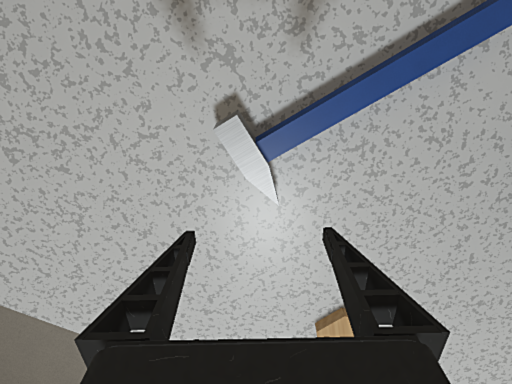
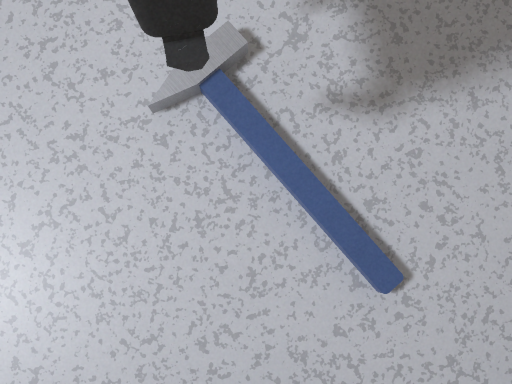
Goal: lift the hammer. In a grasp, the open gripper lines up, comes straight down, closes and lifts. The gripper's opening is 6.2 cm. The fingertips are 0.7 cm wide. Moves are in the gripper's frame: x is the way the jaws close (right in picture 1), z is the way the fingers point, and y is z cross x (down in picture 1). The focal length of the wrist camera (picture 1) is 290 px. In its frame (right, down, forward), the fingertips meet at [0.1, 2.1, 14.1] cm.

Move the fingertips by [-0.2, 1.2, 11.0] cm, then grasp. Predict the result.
It's held firmly, and lifts cleanly.
